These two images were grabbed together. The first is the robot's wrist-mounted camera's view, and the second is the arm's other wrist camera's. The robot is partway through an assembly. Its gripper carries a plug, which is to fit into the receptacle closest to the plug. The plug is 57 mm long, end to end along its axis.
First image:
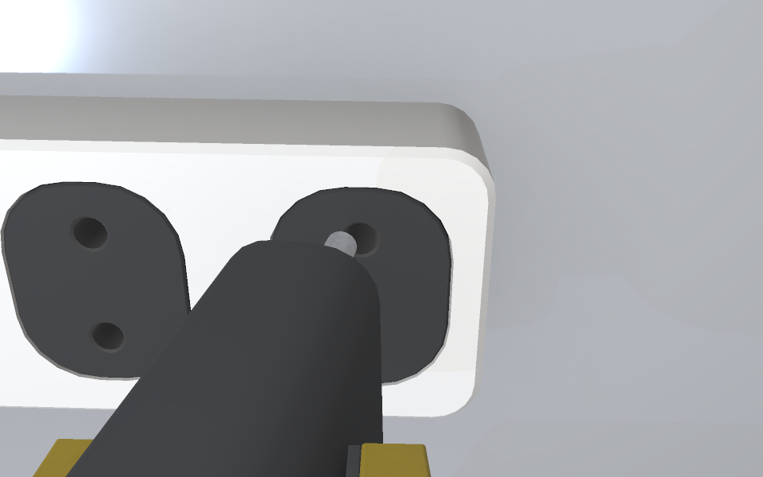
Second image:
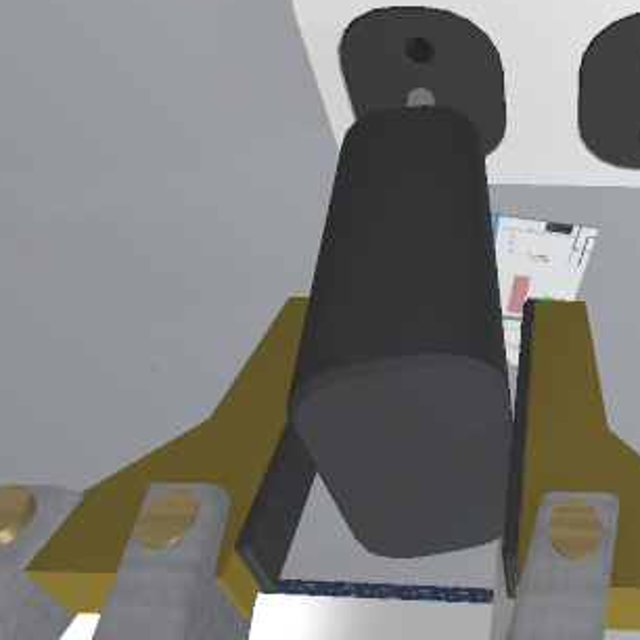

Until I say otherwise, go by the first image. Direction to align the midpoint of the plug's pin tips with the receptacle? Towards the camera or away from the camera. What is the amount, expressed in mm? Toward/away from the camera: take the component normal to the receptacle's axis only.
3.6 mm away
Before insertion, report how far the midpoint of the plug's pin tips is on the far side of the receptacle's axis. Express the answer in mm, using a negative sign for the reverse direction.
-3.6
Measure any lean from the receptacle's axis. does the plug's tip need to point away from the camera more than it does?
yes
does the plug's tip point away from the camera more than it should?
no
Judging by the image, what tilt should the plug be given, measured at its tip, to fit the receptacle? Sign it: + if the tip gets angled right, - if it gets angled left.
-10°
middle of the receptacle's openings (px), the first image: (360, 293)
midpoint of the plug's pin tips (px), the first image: (345, 298)
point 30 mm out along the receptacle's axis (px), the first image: (347, 410)
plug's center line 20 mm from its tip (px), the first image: (305, 387)
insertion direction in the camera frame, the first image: [0.03, -0.42, 0.91]
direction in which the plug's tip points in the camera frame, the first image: [0.21, -0.49, 0.85]
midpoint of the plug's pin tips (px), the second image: (429, 142)
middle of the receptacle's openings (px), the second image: (425, 95)
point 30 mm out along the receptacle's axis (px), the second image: (386, 221)
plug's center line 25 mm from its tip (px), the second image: (427, 247)
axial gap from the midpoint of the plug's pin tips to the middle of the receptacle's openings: 8.7 mm
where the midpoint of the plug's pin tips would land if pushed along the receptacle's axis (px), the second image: (437, 111)
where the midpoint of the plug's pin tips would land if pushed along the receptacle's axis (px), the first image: (349, 271)
